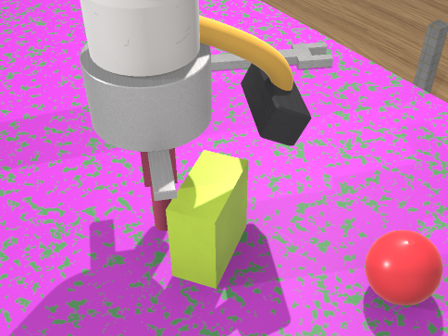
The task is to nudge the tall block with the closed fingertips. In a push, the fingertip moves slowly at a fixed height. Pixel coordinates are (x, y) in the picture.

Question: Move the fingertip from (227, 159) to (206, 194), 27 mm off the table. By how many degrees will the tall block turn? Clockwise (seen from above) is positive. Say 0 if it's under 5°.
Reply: -9
